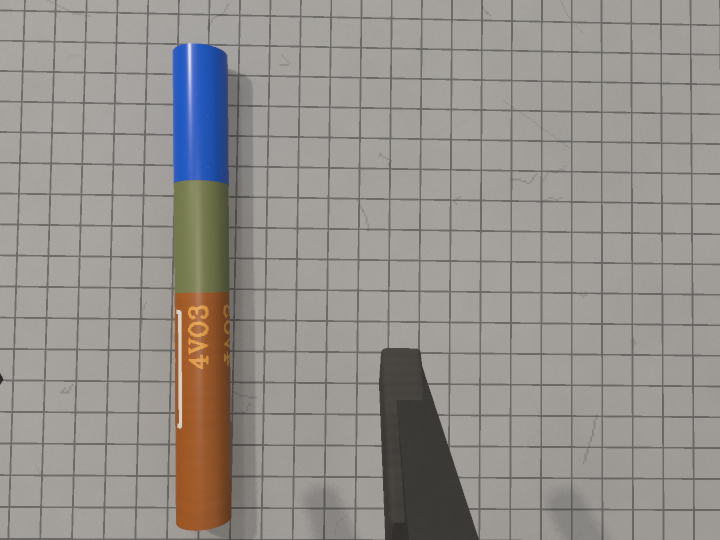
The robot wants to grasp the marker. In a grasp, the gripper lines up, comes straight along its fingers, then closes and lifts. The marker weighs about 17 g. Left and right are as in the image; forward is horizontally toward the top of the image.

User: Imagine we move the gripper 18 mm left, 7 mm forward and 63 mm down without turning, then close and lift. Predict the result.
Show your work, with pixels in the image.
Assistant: Open fingertips: [75, 306] and [304, 309]
Their height above the table: 20 mm
Way in: clear.
Between the pads: nothing. They close 2 mm short of it.
Answer: The fingers miss it, and close on air.
